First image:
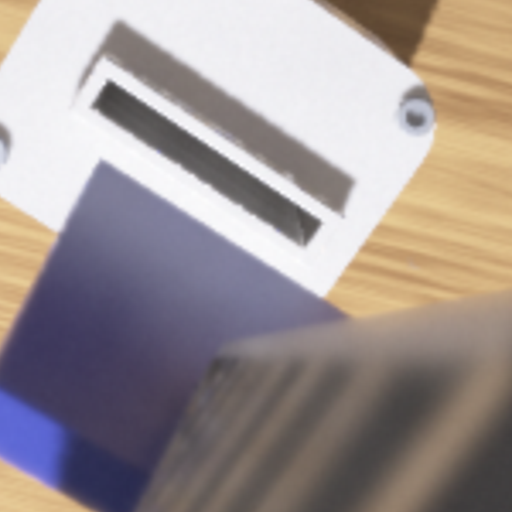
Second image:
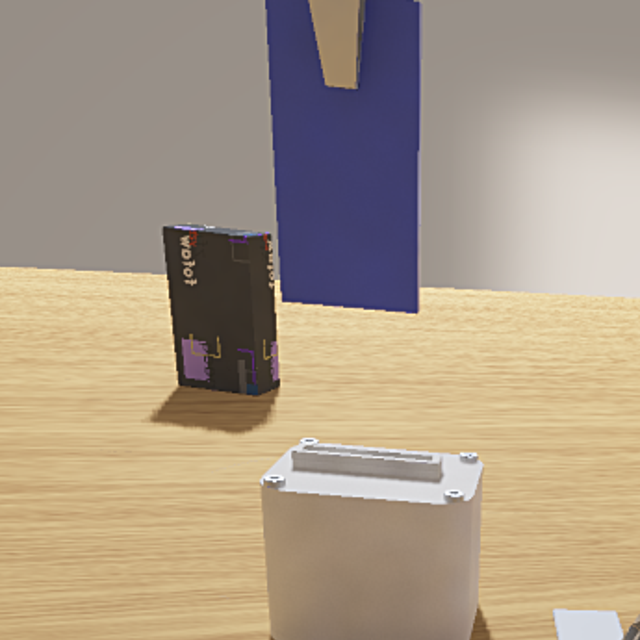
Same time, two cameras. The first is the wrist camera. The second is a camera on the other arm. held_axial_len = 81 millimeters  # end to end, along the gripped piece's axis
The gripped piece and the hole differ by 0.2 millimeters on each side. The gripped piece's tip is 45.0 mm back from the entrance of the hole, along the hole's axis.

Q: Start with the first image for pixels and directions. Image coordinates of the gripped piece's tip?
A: [225, 257]
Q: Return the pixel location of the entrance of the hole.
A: [208, 165]
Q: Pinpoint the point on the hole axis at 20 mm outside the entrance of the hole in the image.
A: [205, 190]
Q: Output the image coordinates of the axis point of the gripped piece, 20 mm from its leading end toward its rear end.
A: [223, 303]
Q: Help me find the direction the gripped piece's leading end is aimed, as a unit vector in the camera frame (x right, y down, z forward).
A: [0.02, -0.35, 0.94]
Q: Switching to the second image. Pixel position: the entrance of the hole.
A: [368, 452]
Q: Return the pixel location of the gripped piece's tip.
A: [351, 307]
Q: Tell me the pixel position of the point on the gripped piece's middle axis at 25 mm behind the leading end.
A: [349, 218]
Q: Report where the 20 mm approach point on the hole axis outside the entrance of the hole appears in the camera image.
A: [367, 391]
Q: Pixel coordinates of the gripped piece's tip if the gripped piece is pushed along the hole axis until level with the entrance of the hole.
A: [354, 450]
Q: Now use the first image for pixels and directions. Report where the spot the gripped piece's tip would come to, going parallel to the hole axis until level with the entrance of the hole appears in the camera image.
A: [227, 187]
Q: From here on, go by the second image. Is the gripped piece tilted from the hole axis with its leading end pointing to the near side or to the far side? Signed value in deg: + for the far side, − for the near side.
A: -1
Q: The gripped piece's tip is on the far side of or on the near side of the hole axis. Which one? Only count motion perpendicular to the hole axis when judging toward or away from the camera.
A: far side
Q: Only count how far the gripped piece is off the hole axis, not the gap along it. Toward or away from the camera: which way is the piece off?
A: Away from the camera
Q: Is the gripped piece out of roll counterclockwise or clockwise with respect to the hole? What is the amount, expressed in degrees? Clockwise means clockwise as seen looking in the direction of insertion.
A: counterclockwise, 1°
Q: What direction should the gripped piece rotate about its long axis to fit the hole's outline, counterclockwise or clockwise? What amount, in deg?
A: clockwise, 1°
